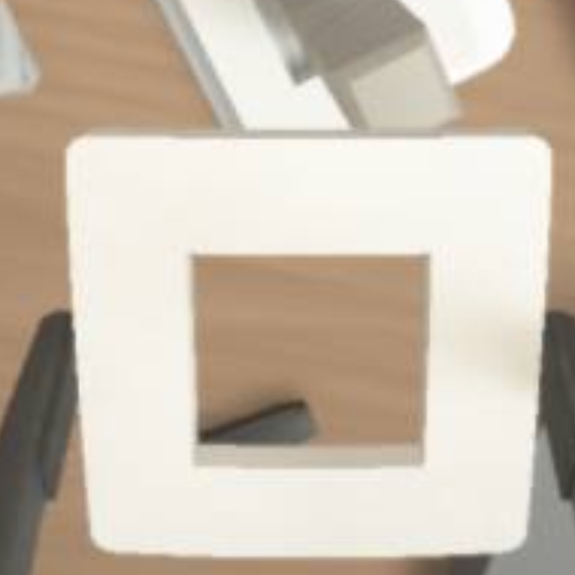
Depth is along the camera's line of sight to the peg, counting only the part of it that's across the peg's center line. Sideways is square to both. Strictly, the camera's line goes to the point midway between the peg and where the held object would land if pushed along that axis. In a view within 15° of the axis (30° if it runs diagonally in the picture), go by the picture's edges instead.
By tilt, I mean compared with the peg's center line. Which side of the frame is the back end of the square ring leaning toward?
Left

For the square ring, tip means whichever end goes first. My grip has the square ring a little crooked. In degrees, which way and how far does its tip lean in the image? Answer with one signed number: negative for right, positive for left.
-5°

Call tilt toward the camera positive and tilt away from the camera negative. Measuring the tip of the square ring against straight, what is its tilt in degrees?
-15°

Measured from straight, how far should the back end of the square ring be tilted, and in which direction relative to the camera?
15°, away from the camera

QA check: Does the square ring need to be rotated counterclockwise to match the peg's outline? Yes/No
Yes

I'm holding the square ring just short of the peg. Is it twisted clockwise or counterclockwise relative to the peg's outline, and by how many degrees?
Clockwise, 25 degrees.

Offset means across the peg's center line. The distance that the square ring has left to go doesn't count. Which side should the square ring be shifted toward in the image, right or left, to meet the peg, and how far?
Right, 27.4 mm
